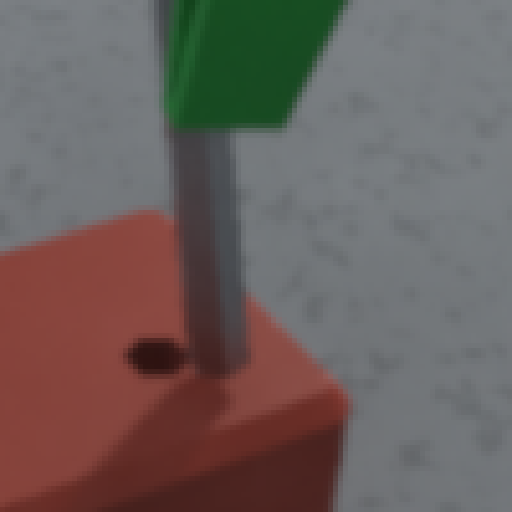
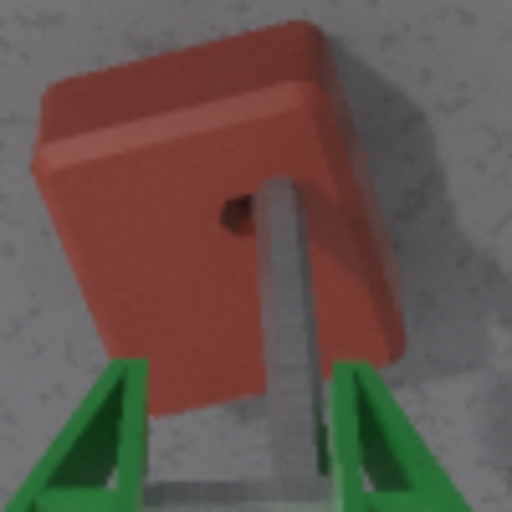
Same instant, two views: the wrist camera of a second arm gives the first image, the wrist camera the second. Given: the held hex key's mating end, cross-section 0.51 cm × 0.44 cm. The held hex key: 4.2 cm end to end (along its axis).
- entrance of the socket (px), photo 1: (157, 356)
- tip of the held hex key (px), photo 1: (219, 360)
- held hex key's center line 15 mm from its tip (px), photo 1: (206, 218)
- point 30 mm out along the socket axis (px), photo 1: (187, 35)
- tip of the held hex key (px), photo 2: (278, 192)
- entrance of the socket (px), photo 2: (245, 216)
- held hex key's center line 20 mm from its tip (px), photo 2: (290, 339)
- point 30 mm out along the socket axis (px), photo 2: (242, 402)
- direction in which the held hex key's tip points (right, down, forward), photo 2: [-0.05, -0.72, 0.69]
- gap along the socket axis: 2 mm
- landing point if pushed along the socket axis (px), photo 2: (278, 182)
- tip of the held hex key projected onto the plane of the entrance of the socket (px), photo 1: (217, 377)
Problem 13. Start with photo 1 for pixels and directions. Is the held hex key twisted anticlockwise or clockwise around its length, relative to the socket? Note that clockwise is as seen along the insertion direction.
clockwise
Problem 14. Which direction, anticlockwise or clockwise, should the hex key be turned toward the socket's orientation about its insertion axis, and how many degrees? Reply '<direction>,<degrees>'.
anticlockwise,17
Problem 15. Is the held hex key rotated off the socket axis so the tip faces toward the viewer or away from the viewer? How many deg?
6° away
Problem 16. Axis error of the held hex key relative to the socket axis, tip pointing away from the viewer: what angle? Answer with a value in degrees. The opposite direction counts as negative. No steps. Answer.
+6
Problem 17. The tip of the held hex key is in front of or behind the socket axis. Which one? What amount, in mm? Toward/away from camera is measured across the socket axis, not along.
2 mm in front
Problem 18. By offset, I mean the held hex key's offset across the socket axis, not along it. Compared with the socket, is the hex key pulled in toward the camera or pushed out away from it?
Pulled in
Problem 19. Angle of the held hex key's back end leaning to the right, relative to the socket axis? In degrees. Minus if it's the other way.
-8
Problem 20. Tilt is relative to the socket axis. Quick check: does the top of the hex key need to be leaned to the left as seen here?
No.
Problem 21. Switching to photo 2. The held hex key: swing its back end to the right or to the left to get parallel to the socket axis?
left
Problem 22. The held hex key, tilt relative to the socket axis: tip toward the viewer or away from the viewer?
toward
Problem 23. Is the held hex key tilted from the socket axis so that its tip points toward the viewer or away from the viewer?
toward
